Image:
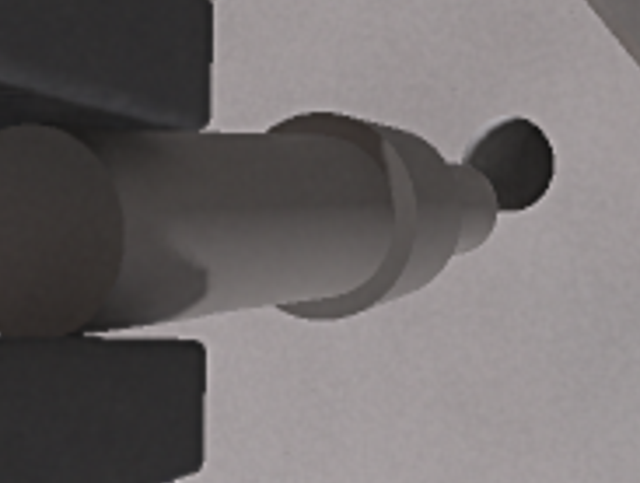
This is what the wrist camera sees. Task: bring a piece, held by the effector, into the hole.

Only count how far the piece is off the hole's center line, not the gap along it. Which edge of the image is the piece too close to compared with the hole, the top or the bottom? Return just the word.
bottom
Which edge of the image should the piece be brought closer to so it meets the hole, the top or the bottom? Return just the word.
top
